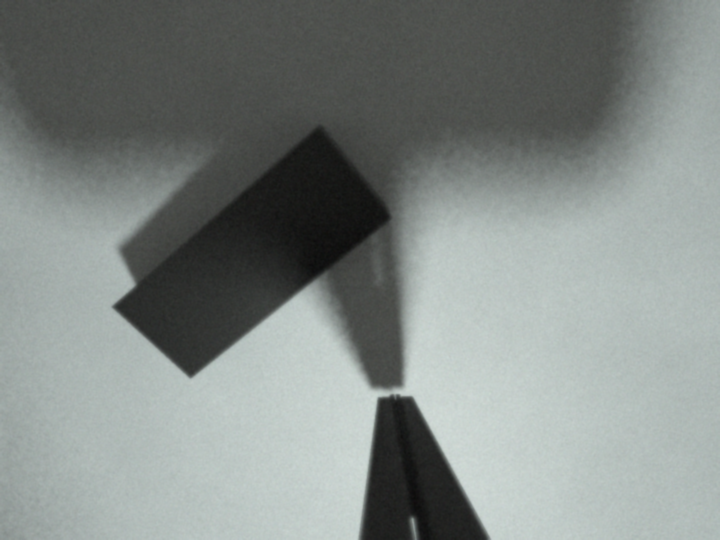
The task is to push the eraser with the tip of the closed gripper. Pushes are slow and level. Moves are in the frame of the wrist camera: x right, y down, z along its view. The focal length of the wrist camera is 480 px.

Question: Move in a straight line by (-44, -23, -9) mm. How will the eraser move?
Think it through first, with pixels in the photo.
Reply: The push goes from (394, 409) to (193, 315).
In the photo, it goes mostly left.
The center of mass is at (254, 254).
The push's line passes below the center of mass.
Pushing left, below the center of mass, turns it clockwise.
Answer: It slides, and turns clockwise by about 25° (seen from above).

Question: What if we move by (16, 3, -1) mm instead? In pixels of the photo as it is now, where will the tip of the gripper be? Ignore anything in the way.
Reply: (461, 421)
